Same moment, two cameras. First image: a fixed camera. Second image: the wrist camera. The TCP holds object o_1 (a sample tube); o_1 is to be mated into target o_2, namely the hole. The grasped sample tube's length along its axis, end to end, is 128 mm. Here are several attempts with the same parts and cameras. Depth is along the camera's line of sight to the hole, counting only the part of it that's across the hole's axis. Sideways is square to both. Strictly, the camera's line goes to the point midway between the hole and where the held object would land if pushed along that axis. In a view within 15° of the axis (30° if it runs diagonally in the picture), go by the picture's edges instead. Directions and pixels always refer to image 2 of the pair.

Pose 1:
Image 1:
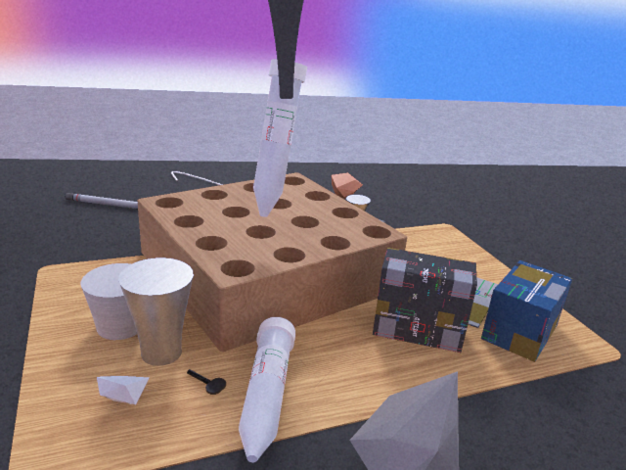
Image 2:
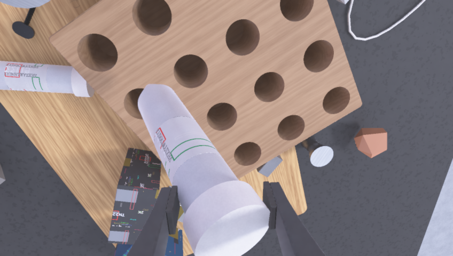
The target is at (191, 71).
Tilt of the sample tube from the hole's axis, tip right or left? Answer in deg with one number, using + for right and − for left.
-17.4
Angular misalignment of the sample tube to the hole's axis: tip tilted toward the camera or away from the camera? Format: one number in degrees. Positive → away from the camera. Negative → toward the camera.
-6.0
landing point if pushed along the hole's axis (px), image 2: (152, 76)
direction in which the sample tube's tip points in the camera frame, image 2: [-0.45, -0.52, 0.73]

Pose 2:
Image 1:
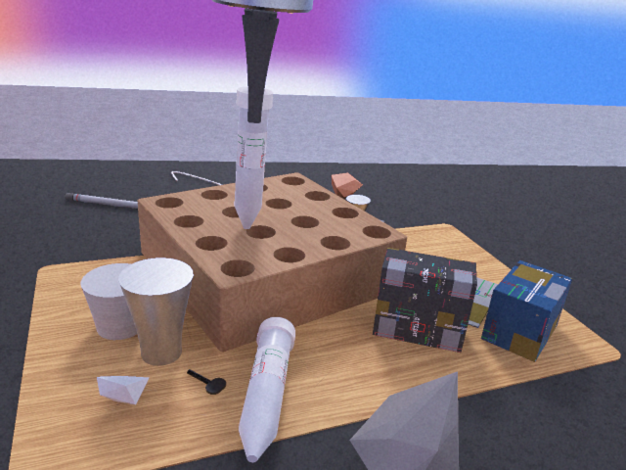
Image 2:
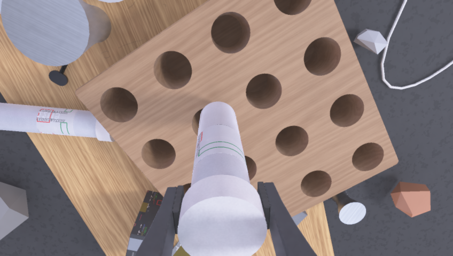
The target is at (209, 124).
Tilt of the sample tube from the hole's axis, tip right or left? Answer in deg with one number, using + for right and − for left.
0.4
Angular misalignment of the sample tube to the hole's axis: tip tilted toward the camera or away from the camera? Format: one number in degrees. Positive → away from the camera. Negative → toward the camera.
-2.3
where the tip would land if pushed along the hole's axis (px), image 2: (217, 107)
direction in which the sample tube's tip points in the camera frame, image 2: [-0.04, -0.40, 0.92]

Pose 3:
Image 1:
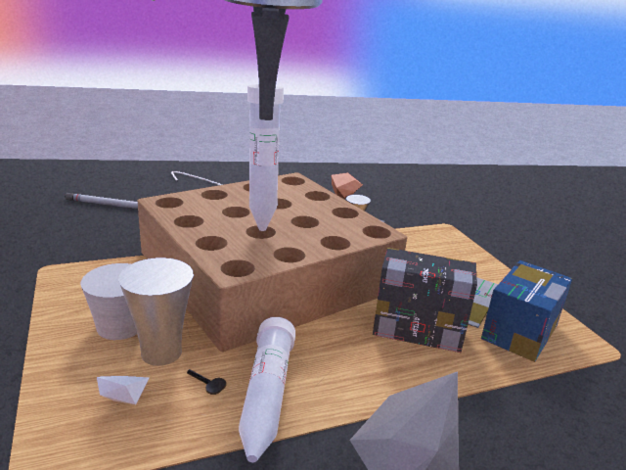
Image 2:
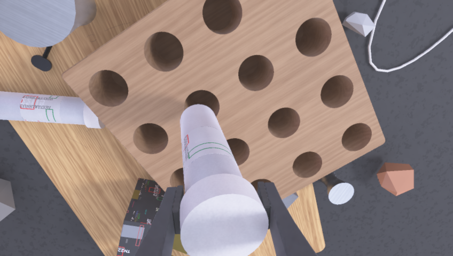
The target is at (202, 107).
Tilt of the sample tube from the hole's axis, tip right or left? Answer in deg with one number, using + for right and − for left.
-4.4
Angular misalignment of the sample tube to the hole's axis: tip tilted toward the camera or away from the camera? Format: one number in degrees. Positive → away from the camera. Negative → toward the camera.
0.6
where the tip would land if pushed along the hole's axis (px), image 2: (195, 109)
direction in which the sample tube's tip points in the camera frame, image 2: [-0.19, -0.37, 0.91]

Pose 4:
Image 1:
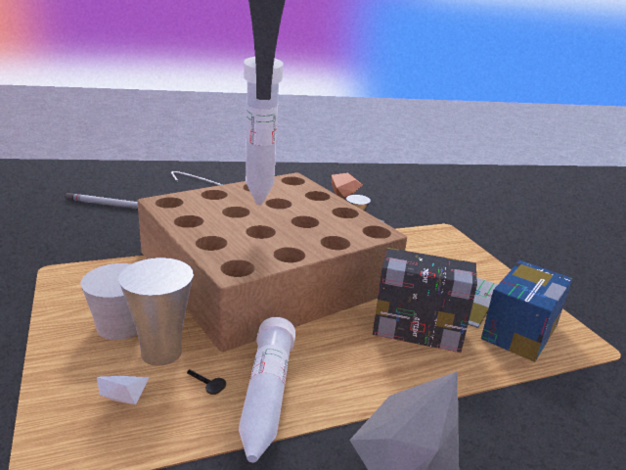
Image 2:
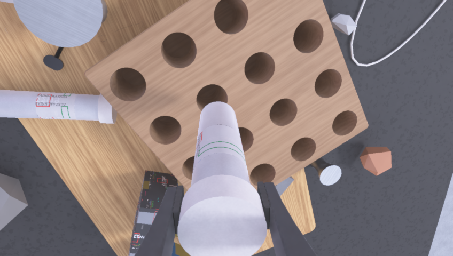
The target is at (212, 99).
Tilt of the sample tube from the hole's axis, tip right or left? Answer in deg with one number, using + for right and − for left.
8.1
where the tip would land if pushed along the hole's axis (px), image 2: (212, 97)
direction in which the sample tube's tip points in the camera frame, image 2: [-0.04, -0.40, 0.92]
